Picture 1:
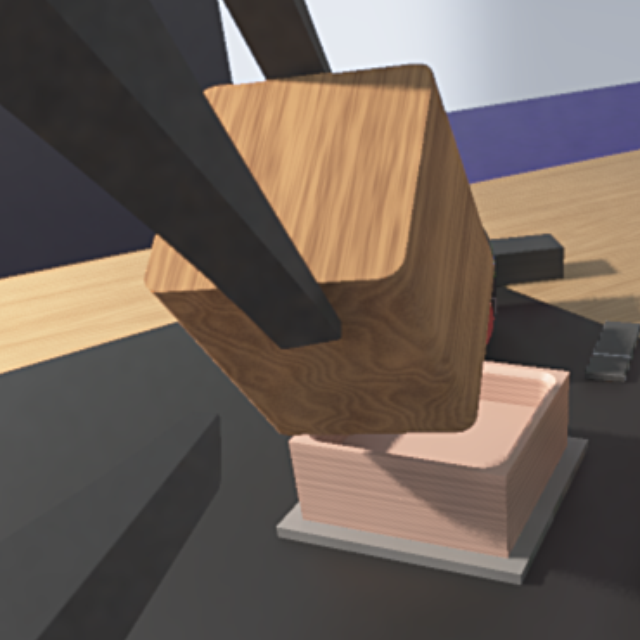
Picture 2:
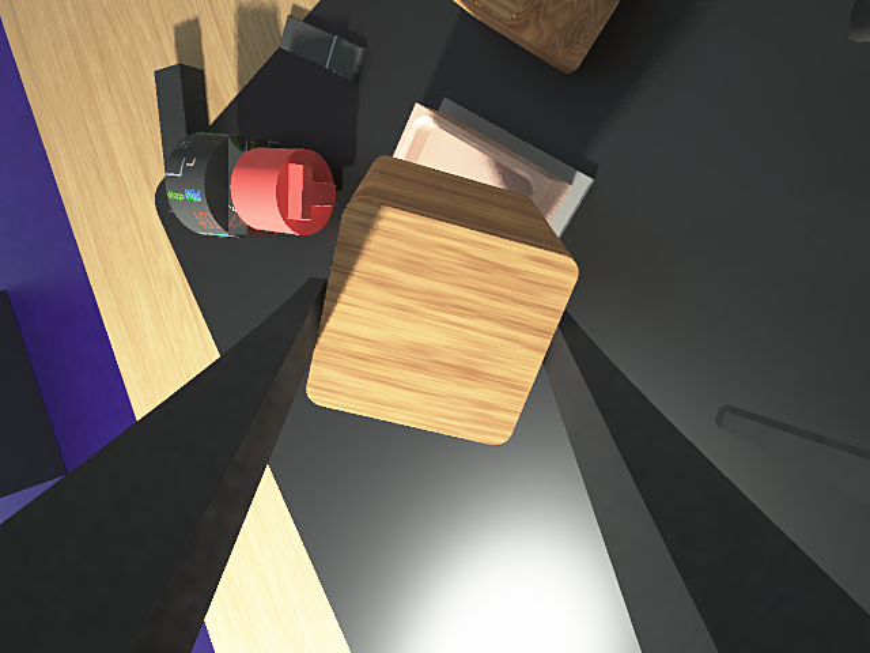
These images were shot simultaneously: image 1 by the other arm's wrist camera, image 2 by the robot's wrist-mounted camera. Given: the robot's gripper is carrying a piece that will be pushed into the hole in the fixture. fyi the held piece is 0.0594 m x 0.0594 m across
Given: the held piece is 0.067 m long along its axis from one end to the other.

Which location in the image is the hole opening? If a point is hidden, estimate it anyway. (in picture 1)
(437, 404)

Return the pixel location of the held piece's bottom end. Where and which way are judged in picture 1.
(386, 342)

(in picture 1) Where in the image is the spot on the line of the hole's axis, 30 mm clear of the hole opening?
(431, 315)

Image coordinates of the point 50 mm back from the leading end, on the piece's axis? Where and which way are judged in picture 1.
(319, 224)

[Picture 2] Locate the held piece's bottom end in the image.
(435, 254)

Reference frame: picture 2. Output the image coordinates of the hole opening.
(442, 215)

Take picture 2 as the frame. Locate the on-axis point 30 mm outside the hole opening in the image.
(403, 213)

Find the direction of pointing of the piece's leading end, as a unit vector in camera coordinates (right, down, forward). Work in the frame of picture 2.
[0.00, -0.44, 0.90]

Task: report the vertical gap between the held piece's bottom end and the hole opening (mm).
29 mm

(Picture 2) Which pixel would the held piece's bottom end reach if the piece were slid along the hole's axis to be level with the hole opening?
(469, 252)

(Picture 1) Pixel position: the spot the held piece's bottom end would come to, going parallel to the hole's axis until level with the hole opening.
(394, 429)

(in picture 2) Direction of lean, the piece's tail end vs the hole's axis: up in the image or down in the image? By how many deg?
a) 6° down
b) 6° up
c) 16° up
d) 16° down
d

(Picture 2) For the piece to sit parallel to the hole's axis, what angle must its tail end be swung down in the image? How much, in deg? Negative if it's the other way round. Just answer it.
-16

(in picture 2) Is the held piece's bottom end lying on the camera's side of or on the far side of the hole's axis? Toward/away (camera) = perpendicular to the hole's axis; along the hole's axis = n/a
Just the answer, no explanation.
camera's side

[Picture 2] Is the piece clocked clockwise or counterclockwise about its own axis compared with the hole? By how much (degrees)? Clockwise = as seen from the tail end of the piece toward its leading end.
counterclockwise, 10°

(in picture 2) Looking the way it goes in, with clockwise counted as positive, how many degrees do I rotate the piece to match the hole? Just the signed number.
+10

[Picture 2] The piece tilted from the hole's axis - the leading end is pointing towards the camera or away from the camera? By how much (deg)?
away, 30°

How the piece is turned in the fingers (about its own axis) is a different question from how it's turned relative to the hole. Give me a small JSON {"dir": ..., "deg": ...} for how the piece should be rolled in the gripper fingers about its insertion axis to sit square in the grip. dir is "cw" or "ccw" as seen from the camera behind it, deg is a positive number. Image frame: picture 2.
{"dir": "ccw", "deg": 9}
